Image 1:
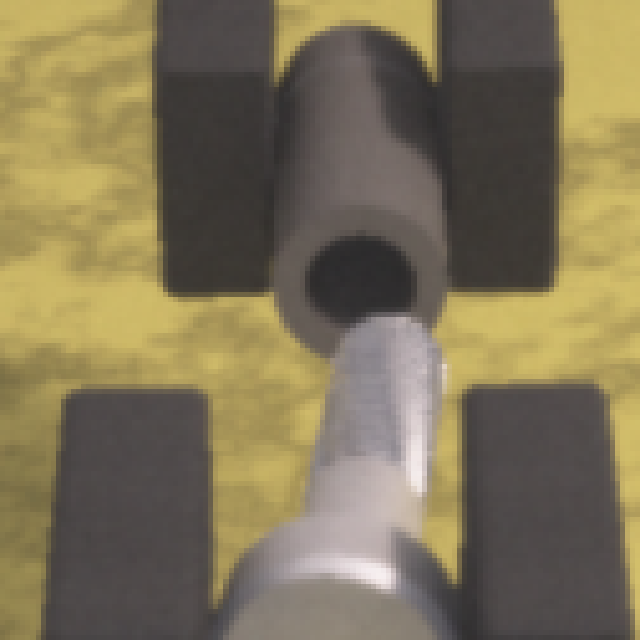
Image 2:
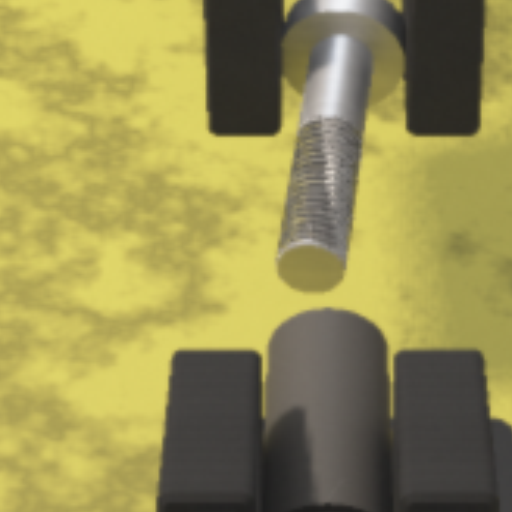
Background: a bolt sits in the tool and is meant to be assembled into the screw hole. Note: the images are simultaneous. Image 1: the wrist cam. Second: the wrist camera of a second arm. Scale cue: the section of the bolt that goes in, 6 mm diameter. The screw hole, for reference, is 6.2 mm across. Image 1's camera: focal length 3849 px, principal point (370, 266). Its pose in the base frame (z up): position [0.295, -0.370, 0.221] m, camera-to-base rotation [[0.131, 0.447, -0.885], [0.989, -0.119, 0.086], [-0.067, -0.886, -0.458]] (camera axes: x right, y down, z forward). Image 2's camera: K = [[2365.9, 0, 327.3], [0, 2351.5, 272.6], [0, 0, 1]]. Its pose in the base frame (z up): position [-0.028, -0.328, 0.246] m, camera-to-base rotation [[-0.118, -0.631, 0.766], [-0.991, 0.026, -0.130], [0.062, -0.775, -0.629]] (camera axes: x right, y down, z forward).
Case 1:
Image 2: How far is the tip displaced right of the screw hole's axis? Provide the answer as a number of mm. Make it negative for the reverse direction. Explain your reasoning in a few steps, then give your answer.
Tip at (310, 269), screw hole at (327, 352)
Gap along the axis ≈ 9.8 mm
Pushed straight in, it lands at (309, 352)
Its miss has a component of 18.3 px left
Scale that way ≈ 12.71 px/mm
Offset = 18.3 / 12.71 = 1.4 mm
Answer: -1.4
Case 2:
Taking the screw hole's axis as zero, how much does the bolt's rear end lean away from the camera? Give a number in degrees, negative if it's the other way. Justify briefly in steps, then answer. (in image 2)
Tip at (310, 269)
30 mm back along its center line: (343, 47)
If it were straight, that would be at (312, 52)
The difference has a component of 5.8 px toward the camera
At about 8.83 px/mm, that's 5.8 / 8.83 = 0.7 mm
Its rear end leans asin(0.7 / 30) = 1° that way, so its tip points away from the camera
Answer: -1
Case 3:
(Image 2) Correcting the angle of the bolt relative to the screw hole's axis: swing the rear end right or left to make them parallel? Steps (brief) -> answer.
Tip at (310, 269)
30 mm back along its center line: (343, 47)
If it were straight, that would be at (312, 52)
The difference has a component of 31.7 px right
At about 10.98 px/mm, that's 31.7 / 10.98 = 2.9 mm
Its rear end leans asin(2.9 / 30) = 6° that way, so its tip points left
Answer: Left
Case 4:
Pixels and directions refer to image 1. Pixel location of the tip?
(390, 366)
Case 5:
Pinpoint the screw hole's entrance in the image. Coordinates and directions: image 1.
(360, 286)
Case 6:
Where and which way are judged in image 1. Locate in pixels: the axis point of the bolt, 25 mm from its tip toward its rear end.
(347, 595)
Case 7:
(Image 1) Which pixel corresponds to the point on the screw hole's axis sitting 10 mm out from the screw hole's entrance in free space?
(362, 367)
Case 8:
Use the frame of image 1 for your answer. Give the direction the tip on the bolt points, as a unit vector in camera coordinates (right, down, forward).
[0.08, -0.40, 0.91]
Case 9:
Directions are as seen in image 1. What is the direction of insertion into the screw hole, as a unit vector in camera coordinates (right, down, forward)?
[-0.01, -0.42, 0.91]
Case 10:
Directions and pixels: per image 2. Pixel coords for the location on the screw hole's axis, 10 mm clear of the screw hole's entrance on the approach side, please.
(327, 268)
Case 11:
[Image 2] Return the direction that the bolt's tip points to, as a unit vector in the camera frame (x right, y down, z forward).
[-0.10, 0.68, -0.73]
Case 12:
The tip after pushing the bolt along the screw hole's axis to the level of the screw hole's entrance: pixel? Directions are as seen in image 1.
(387, 285)
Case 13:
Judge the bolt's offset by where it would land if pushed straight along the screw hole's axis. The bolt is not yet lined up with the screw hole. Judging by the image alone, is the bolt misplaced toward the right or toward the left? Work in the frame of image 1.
Toward the right
